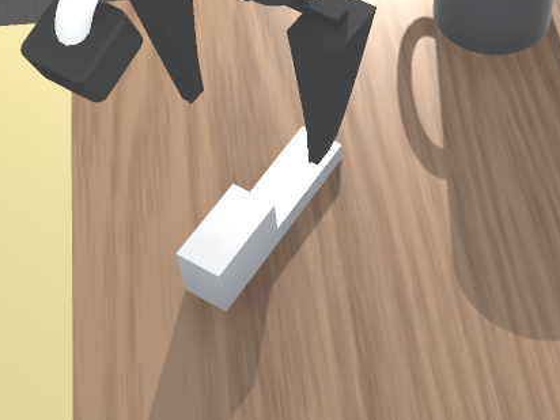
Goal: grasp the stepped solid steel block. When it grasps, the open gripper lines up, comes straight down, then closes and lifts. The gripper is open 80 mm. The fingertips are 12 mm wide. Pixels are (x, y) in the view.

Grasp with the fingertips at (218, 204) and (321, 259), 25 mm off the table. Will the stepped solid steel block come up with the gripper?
Yes
